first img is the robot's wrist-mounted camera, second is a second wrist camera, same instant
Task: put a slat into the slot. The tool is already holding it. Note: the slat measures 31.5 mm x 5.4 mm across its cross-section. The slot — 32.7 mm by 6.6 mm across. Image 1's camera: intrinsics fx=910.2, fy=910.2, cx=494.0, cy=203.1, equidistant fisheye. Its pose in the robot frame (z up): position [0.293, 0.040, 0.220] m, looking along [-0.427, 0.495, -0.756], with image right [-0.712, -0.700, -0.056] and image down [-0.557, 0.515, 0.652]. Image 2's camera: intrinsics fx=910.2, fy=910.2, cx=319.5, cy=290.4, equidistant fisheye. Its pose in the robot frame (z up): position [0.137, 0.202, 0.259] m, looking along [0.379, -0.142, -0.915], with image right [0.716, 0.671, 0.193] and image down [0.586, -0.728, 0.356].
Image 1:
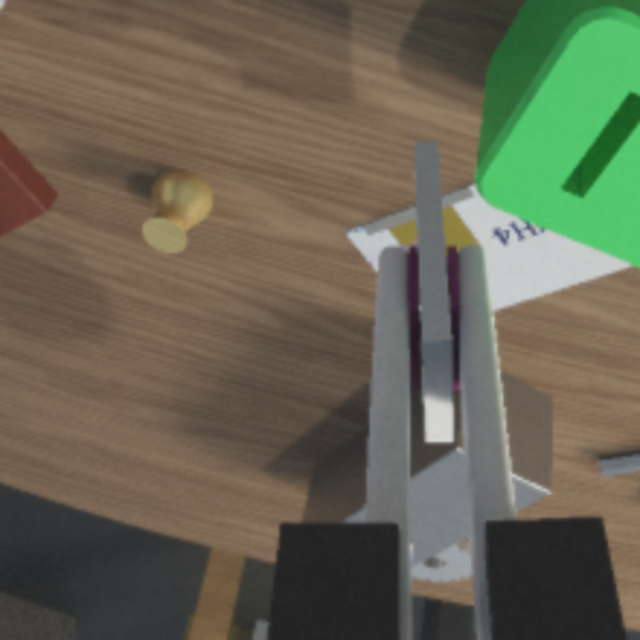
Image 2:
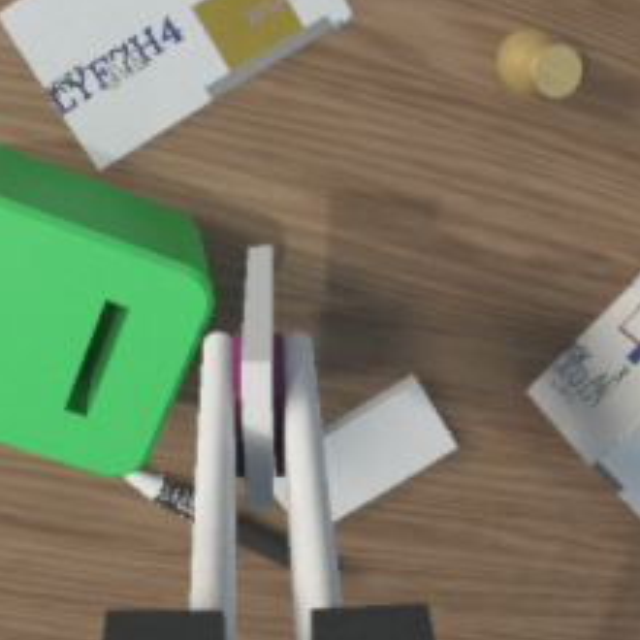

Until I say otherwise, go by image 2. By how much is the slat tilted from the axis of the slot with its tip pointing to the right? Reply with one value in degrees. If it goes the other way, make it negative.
8
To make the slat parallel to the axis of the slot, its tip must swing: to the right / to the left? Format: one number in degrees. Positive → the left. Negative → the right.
8
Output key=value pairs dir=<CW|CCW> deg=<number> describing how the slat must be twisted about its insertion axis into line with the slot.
dir=CW deg=24
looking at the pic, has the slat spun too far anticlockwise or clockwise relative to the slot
anticlockwise
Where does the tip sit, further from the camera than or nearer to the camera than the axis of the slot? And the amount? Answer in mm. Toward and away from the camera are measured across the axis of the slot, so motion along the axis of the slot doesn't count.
nearer, 11.0 mm
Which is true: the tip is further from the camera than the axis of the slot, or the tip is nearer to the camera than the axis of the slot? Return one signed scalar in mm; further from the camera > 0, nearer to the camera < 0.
-11.0
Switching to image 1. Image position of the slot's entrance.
(605, 147)
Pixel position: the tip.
(426, 194)
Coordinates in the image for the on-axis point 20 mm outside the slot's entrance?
(609, 202)
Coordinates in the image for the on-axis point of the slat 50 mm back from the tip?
(435, 352)
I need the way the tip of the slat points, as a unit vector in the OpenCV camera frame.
[-0.09, -0.64, 0.77]
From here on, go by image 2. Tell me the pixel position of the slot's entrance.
(95, 360)
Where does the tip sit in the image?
(260, 307)
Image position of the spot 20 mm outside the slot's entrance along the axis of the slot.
(93, 397)
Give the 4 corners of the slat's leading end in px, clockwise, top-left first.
(248, 246), (271, 246), (272, 364), (251, 364)
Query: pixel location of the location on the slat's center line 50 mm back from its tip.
(258, 409)
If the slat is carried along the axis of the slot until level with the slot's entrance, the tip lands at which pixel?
(258, 299)
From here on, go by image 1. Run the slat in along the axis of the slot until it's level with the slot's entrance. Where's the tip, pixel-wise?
(429, 181)
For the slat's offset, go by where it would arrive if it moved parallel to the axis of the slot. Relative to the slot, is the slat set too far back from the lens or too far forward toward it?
Too far back from the lens, 13.5 mm.
